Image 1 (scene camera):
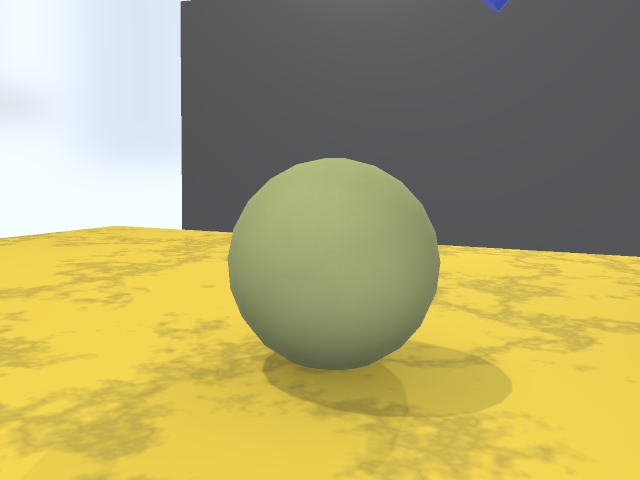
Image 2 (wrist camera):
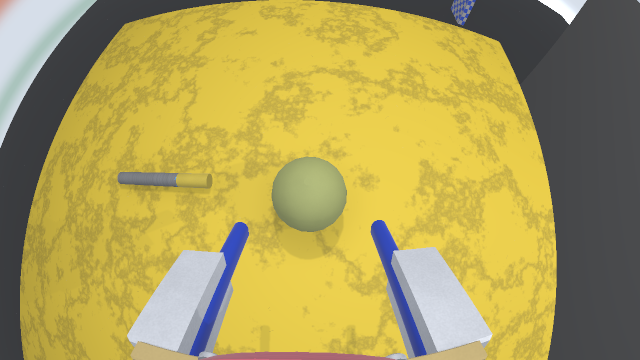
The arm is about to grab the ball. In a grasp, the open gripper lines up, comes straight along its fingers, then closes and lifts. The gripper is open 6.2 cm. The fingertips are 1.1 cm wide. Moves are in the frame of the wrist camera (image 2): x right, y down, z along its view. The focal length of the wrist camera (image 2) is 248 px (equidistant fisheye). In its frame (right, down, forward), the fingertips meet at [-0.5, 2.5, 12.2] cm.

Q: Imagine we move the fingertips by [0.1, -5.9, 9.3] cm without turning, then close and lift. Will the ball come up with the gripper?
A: No

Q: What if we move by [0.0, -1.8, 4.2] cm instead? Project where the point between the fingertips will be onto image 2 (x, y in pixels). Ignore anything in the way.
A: [312, 190]

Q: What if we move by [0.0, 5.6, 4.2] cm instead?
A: [312, 293]

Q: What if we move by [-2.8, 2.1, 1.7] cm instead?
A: [263, 257]

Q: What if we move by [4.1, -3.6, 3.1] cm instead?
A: [376, 162]
